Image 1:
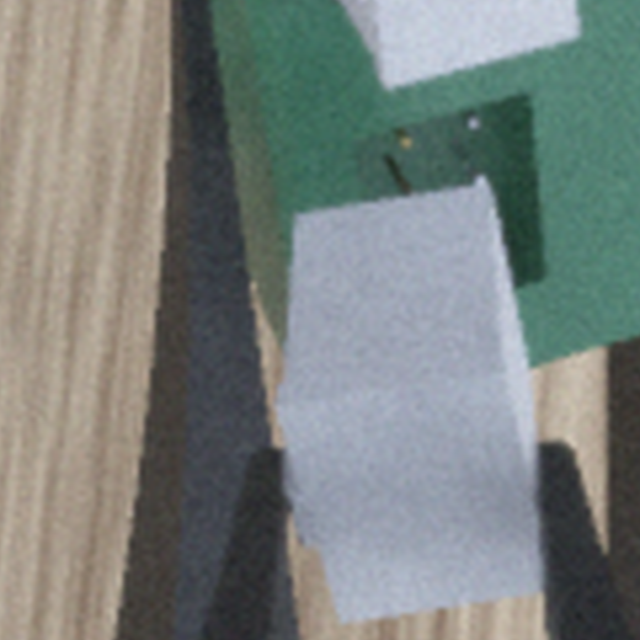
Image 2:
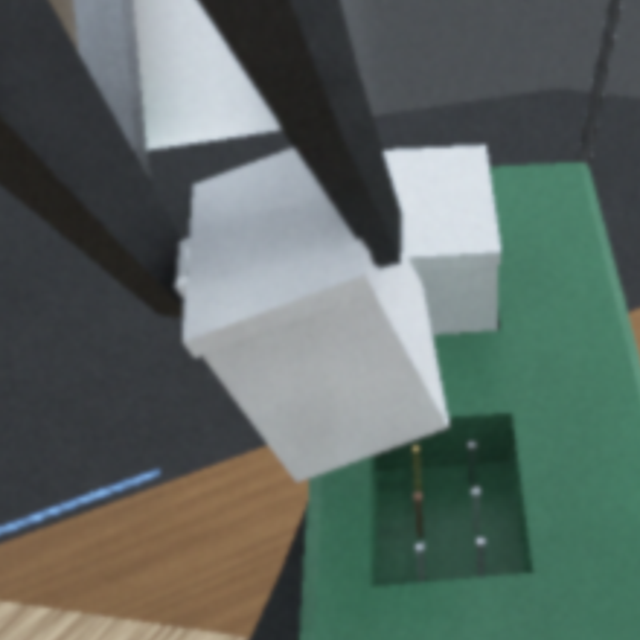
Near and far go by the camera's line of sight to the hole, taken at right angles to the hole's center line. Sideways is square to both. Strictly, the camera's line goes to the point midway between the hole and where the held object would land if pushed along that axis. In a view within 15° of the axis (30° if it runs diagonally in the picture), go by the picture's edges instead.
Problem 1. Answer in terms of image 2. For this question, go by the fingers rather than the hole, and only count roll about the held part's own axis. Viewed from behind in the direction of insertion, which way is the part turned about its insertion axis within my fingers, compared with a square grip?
Anticlockwise

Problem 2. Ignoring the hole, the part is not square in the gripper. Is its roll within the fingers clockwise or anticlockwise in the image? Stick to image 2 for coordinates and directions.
Anticlockwise

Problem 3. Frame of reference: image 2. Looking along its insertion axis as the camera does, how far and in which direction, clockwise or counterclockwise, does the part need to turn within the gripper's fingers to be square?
It needs to turn 10° clockwise in the fingers.

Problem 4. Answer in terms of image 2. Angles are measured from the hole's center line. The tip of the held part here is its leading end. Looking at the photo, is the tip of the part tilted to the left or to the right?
To the right.

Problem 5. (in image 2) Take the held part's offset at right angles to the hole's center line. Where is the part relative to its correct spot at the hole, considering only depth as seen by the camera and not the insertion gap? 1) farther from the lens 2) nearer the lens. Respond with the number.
1

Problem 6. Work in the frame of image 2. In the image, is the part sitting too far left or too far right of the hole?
Left

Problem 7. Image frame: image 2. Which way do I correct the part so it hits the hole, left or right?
right

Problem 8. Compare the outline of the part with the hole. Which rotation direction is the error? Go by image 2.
Counterclockwise
